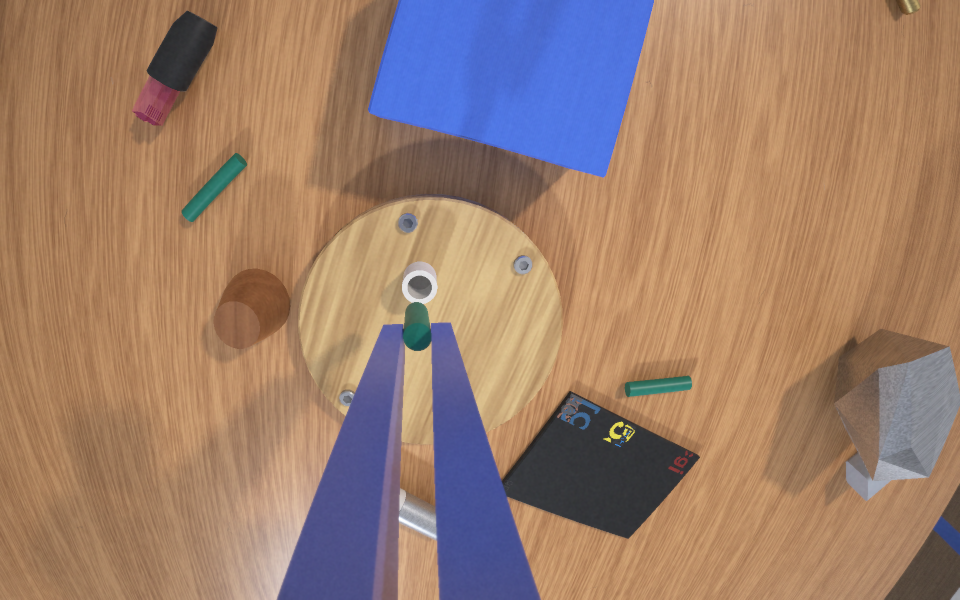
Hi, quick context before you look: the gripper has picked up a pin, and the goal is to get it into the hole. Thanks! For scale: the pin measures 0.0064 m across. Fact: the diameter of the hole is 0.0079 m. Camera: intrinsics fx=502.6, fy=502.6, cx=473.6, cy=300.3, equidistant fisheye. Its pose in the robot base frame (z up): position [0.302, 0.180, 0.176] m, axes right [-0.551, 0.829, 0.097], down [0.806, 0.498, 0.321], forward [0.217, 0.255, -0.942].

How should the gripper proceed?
Tilt the pin's tail end 10 degrees away from the viewer, pivoting on its tip. Move the pin 1 mm to the right and 1 mm toward the viewer. Then slide it straight in.
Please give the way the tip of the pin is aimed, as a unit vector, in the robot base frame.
[0.16, 0.08, -0.98]
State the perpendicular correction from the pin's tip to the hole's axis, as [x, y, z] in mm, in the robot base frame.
[-1.2, 0.1, 0.0]
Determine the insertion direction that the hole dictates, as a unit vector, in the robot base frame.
[0.00, 0.00, -1.00]
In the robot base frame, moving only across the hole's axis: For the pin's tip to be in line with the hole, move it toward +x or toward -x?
-x
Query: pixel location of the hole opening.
[419, 287]
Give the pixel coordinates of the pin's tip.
[416, 313]
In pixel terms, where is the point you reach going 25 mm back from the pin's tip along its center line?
[417, 332]
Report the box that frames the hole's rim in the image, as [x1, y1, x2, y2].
[407, 275, 431, 299]
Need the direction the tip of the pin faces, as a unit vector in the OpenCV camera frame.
[-0.12, -0.15, 0.98]
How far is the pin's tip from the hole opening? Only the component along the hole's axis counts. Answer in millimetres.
21 mm
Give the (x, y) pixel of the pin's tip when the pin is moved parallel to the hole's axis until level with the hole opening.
[417, 290]
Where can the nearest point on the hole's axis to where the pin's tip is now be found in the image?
[419, 310]
